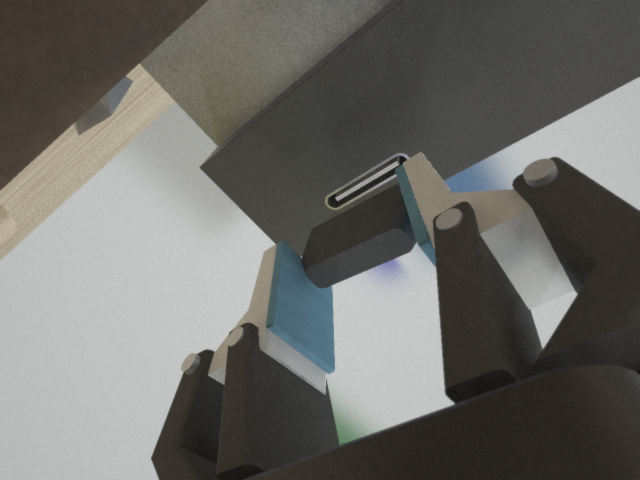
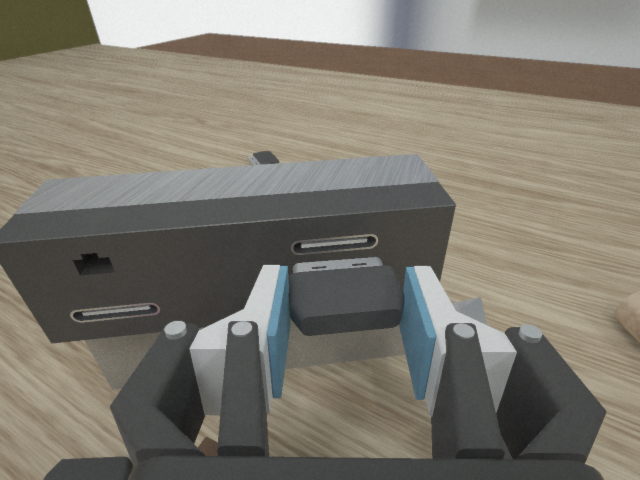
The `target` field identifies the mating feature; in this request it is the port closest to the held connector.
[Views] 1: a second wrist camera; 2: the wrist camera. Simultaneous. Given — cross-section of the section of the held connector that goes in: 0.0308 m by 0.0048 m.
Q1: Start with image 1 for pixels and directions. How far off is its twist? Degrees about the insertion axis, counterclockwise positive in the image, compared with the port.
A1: -2

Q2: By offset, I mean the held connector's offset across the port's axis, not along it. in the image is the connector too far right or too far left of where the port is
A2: too far right

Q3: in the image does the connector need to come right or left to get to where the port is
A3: left

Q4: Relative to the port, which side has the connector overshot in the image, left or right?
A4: Right
